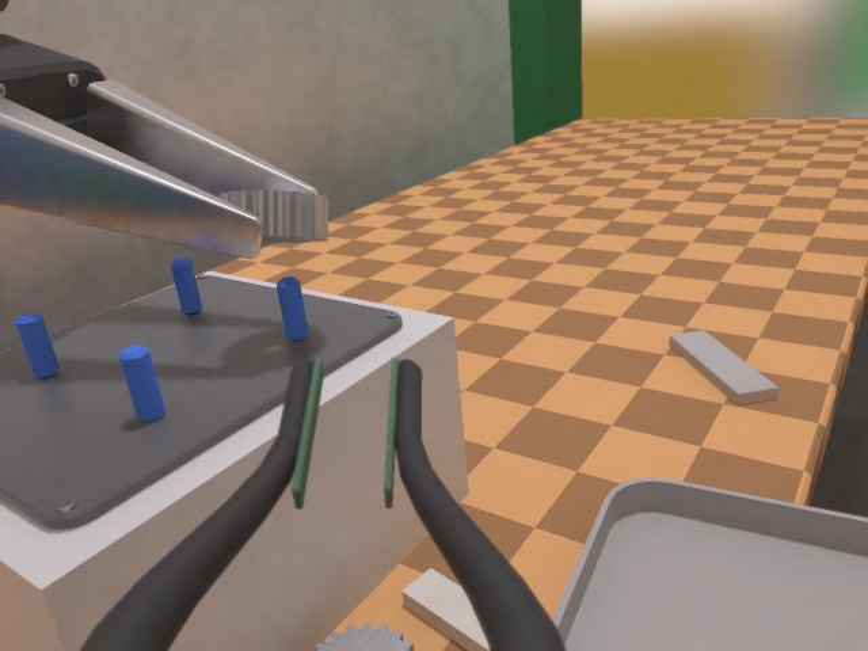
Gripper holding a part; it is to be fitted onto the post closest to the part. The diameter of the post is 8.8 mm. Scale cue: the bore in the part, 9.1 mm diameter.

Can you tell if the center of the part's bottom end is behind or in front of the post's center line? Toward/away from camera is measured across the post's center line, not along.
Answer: In front
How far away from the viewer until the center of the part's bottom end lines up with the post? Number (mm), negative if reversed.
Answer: +5
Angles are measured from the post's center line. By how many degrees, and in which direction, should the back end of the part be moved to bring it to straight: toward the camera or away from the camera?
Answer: 19°, toward the camera
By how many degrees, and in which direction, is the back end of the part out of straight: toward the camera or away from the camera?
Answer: 19°, away from the camera
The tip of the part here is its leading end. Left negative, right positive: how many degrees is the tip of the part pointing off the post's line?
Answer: -10°
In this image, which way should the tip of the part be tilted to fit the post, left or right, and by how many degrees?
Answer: Right, 10 degrees
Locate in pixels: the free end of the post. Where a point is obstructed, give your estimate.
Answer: [287, 279]
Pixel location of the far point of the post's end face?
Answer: [286, 277]
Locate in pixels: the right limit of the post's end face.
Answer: [295, 278]
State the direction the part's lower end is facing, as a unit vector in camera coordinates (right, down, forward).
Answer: [0.00, 1.00, 0.05]
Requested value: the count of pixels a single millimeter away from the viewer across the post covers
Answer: 0.8
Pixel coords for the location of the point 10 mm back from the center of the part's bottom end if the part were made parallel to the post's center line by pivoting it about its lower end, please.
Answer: [269, 212]
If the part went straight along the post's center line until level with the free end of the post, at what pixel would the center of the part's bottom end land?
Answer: [282, 284]
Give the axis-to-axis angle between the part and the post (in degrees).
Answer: 21
